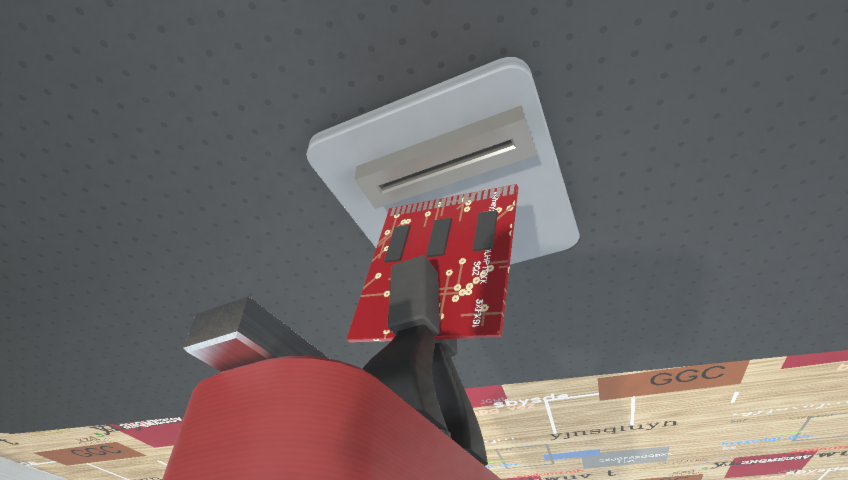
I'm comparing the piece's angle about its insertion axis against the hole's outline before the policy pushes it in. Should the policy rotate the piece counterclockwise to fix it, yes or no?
No.

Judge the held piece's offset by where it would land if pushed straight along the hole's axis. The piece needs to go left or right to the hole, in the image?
Left

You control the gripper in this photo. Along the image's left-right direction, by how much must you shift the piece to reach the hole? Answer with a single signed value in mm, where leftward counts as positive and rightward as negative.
+1.5 mm

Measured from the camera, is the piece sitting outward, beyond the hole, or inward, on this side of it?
Outward

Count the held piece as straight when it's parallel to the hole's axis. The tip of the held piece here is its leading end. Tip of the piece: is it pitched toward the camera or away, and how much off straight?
Toward, 5°

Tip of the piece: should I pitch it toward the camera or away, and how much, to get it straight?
Away, 5°

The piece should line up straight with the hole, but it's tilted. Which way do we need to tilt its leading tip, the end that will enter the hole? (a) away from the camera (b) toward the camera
a

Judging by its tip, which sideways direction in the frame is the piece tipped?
Right

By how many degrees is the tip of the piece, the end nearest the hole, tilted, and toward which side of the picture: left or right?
12° to the right

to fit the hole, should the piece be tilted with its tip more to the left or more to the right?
left
